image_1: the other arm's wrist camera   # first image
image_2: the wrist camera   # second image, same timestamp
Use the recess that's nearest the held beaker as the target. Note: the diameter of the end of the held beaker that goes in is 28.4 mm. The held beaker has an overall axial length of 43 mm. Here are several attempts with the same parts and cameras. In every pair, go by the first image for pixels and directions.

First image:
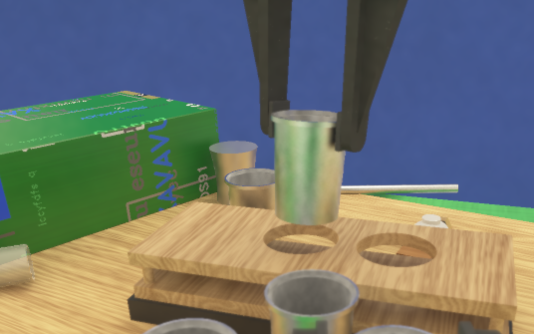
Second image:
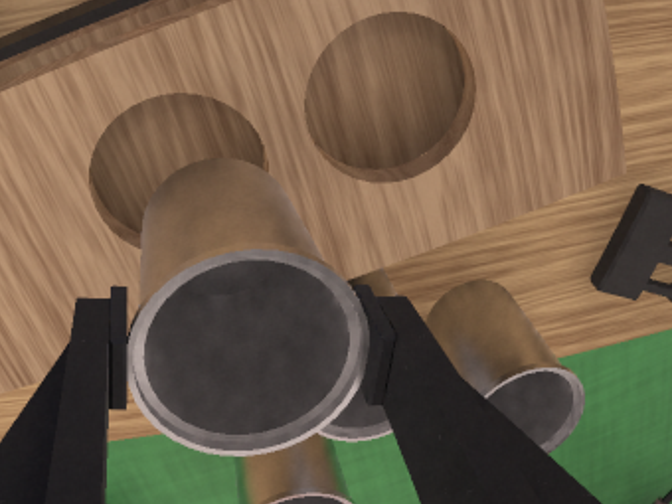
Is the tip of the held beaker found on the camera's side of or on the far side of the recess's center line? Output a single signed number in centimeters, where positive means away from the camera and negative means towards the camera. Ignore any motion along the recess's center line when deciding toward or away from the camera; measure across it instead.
-0.69
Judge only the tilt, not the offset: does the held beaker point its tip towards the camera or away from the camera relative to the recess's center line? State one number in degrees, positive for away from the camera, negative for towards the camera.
-4
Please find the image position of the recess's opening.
(300, 237)
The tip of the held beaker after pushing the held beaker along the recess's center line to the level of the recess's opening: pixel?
(306, 243)

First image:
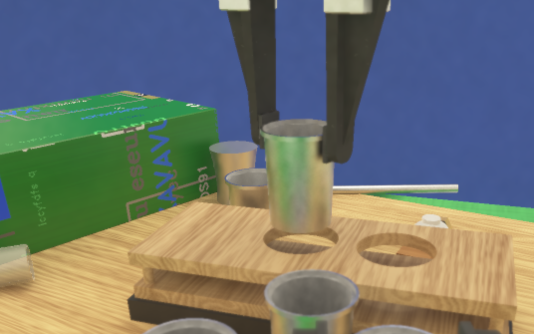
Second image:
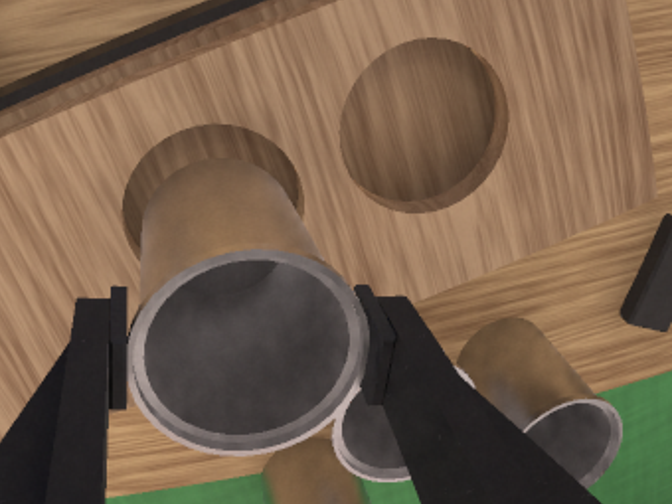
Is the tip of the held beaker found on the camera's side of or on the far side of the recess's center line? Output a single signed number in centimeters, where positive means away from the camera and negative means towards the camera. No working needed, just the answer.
0.00
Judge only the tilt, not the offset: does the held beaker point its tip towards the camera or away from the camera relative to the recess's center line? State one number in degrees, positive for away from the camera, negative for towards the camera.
0
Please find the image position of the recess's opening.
(300, 237)
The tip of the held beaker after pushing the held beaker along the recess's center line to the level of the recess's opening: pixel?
(300, 237)

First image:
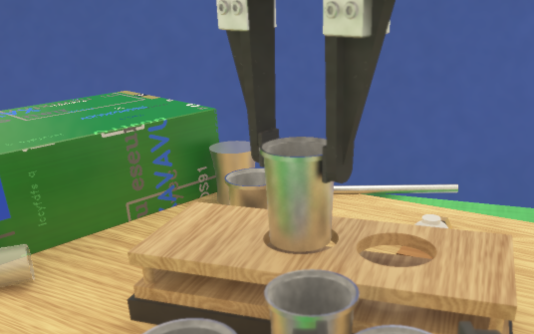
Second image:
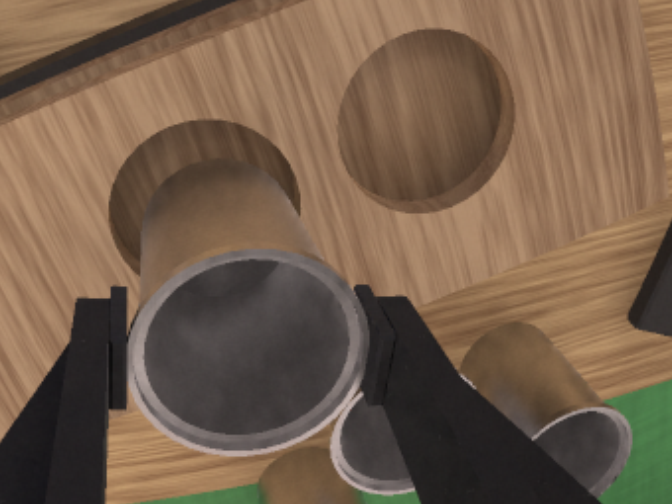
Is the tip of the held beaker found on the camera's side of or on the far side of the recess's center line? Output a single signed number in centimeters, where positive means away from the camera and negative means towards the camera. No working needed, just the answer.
-0.40
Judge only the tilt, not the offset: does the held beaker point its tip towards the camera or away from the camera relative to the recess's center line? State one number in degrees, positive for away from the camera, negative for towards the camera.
0
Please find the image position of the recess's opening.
(300, 237)
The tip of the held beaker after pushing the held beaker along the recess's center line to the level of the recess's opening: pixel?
(300, 241)

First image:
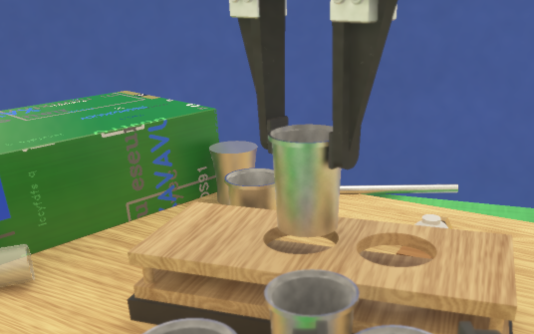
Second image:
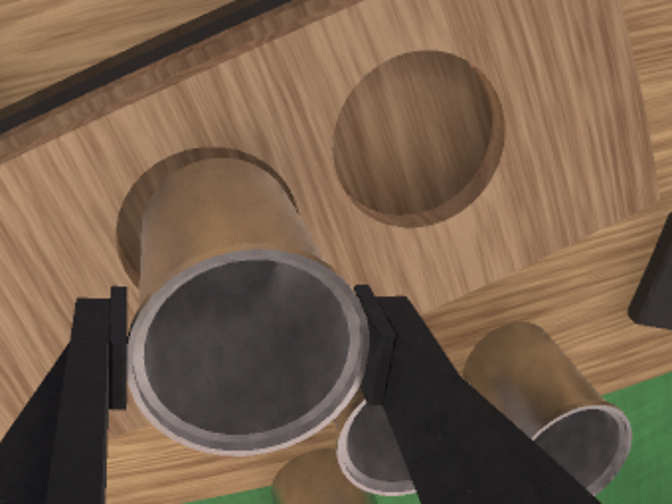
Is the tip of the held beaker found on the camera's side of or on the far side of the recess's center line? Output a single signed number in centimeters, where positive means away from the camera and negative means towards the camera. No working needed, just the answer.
+0.18
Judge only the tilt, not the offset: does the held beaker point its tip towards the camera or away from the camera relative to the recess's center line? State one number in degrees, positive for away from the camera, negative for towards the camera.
0
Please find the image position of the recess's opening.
(300, 237)
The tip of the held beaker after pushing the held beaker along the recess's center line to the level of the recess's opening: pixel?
(307, 236)
